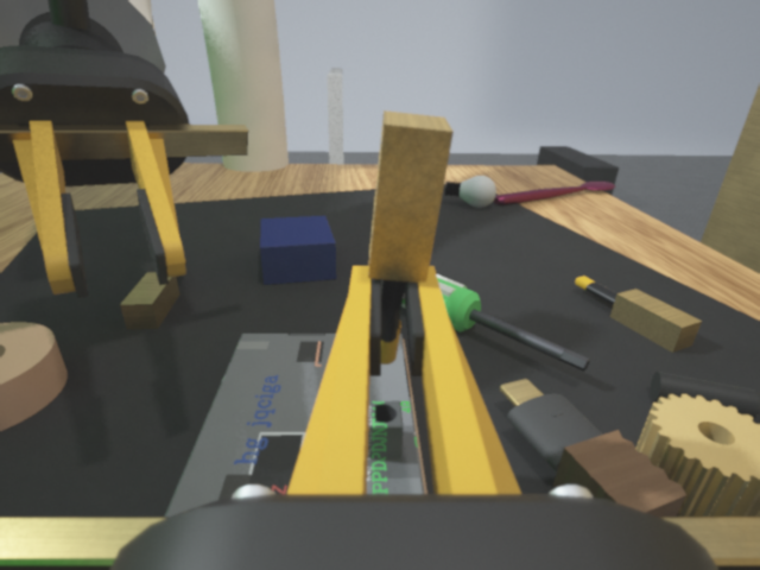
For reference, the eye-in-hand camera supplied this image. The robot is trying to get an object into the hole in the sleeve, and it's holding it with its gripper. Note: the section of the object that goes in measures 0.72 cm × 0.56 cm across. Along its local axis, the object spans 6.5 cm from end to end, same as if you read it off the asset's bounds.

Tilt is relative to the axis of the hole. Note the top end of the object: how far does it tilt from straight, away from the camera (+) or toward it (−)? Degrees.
-4°
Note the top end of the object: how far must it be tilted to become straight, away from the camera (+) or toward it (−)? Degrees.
4°
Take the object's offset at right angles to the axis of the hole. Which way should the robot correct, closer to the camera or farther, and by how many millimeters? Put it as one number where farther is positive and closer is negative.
-3 mm
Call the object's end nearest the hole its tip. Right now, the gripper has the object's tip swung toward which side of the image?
Left
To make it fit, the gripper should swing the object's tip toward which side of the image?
Right
